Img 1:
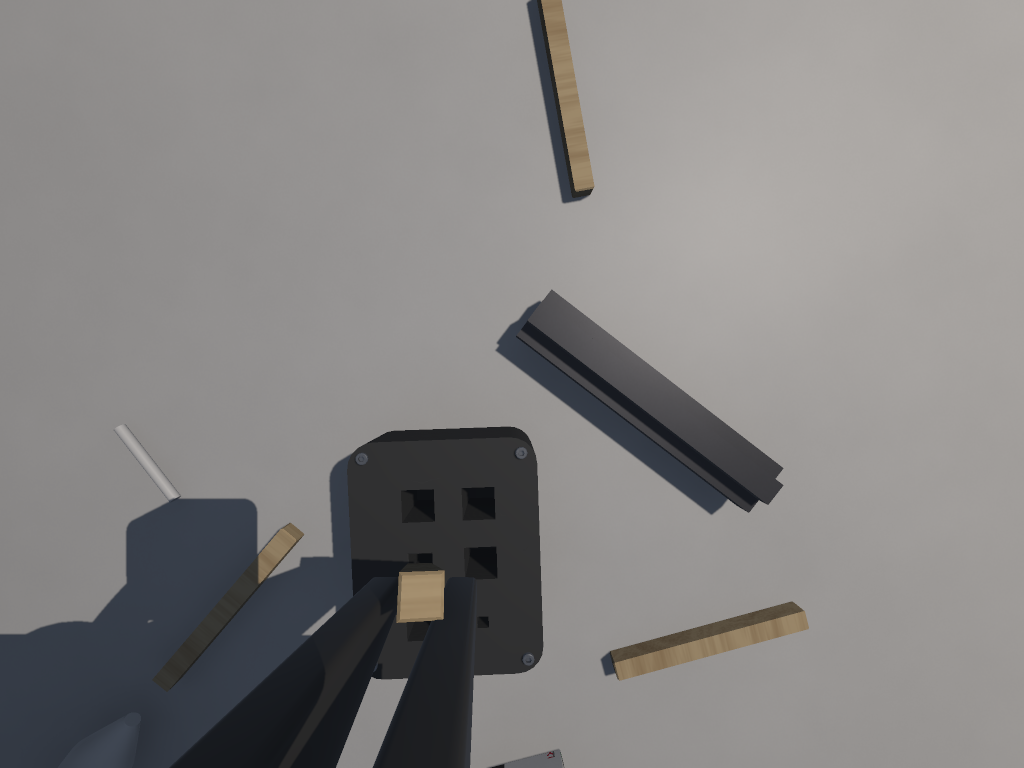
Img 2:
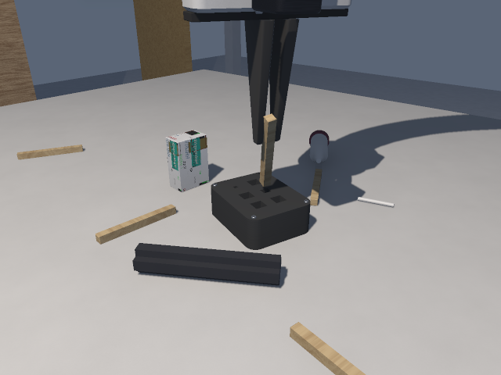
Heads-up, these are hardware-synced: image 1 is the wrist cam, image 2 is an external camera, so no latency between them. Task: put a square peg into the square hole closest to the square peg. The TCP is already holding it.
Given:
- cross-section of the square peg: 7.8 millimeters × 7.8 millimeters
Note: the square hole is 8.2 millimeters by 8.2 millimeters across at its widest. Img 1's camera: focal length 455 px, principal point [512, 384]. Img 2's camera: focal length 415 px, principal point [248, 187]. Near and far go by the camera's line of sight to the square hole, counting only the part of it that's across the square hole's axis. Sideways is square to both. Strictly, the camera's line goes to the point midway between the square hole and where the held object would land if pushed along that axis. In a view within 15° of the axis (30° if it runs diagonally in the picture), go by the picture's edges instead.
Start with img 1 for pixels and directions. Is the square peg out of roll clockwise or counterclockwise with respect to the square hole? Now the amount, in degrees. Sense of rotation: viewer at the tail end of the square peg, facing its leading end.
clockwise, 3 deg

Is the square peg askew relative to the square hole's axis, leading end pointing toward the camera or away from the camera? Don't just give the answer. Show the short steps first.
If it were straight, the square peg would be seen about 27° from end-on
It's seen about 2° from end-on
Its tail end leans 27 - 2 = 25° toward the camera, so its leading end points away from the camera
Answer: away

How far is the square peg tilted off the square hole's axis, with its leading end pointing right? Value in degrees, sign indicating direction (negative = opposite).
-1

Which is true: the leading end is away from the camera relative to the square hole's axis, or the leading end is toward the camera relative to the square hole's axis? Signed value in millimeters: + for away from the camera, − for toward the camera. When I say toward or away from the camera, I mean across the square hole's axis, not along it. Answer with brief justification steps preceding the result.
Img 1: leading end at [418, 575], square hole at [420, 565]
Img 2: leading end at [265, 183], square hole at [265, 190]
Let g be the gap along the axis, d the offset away from img 1's camera, and s the offset to the right in img 1
s ≈ 0.8 mm
In img 1 it looks 3.0 mm out along the axis: 0.43 g + 0.9 d = 3.0
In img 2 it looks 6.8 mm out along the axis: 0.9 g + 0.44 d - 0.06 s = 6.8
Solving: g = 7.8 mm, d = -0.4 mm
Answer: -0.4

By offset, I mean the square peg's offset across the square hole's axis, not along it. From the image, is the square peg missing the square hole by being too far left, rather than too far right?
No

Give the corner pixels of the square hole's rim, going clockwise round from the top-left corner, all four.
[408, 554], [431, 553], [432, 576], [409, 577]

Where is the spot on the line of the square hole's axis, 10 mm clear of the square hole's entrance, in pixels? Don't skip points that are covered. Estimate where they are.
[414, 578]

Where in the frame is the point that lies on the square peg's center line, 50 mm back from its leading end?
[419, 584]

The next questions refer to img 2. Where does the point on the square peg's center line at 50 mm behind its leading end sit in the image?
[267, 145]

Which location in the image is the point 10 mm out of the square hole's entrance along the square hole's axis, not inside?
[265, 180]

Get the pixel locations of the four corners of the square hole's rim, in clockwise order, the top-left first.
[259, 189], [267, 187], [271, 191], [264, 192]

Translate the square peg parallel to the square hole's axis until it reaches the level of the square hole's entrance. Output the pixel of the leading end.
[264, 190]

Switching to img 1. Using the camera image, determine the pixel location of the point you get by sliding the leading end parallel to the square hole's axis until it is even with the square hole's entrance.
[423, 565]

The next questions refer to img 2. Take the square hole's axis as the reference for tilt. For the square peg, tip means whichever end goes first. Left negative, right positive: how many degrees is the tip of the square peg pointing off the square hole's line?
-2°

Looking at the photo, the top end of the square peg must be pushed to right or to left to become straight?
left
